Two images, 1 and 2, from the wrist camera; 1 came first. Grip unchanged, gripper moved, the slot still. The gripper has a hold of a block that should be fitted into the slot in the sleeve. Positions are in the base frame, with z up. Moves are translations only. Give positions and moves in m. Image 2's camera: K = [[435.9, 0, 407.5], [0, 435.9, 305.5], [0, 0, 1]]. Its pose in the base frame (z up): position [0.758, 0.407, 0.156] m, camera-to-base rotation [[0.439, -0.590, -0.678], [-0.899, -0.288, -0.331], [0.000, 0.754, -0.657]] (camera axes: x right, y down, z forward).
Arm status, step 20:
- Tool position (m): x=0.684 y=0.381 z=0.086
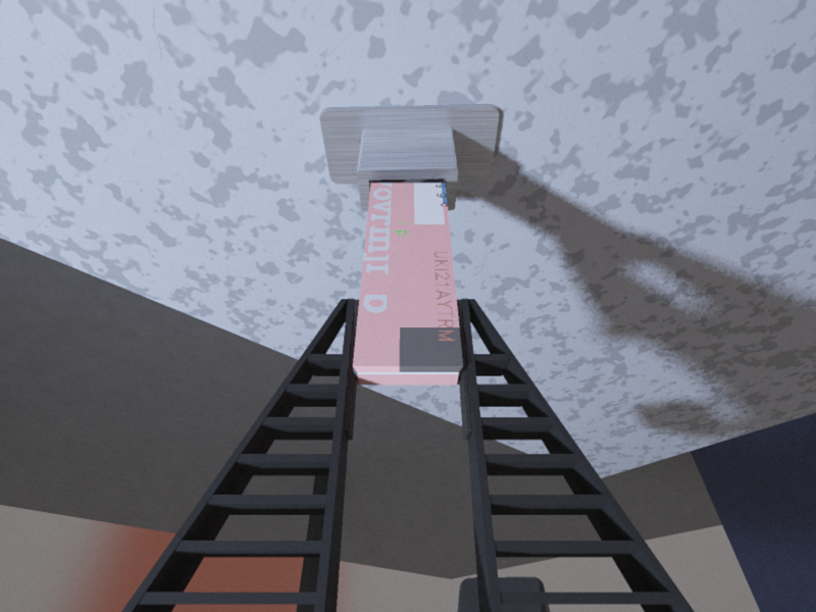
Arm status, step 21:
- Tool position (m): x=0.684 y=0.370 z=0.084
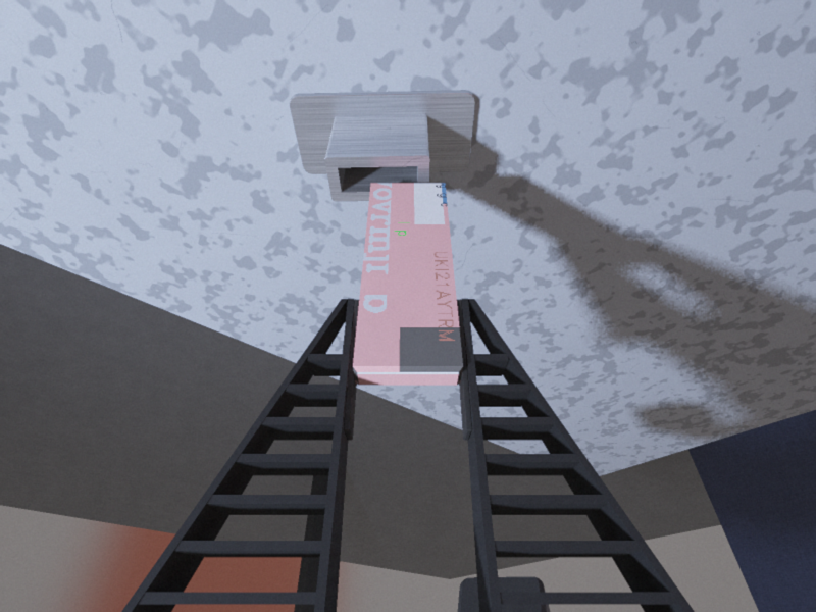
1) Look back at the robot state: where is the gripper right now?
x=0.684 y=0.370 z=0.084

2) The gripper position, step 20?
x=0.684 y=0.381 z=0.086

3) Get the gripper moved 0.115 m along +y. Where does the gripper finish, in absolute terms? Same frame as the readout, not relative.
x=0.684 y=0.485 z=0.084
